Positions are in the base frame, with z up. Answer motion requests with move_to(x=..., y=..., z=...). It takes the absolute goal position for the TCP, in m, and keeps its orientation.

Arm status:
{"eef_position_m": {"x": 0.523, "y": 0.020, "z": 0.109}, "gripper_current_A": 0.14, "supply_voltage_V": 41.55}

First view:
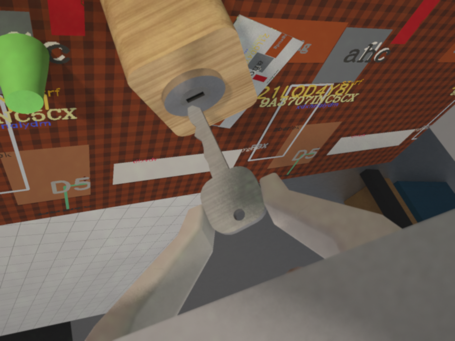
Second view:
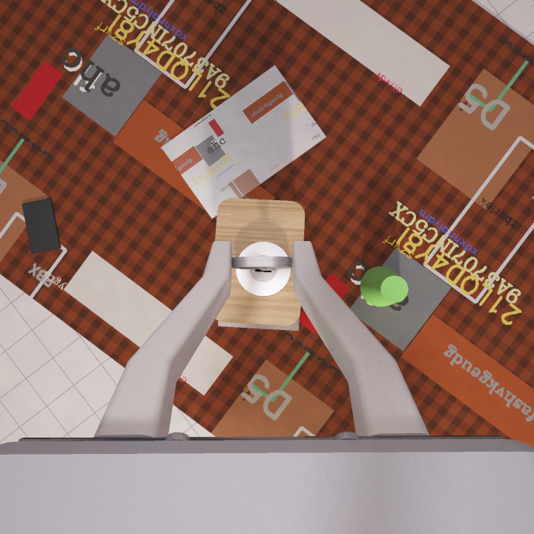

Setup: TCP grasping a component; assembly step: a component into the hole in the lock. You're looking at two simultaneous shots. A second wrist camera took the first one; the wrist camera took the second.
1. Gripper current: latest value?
0.14 A
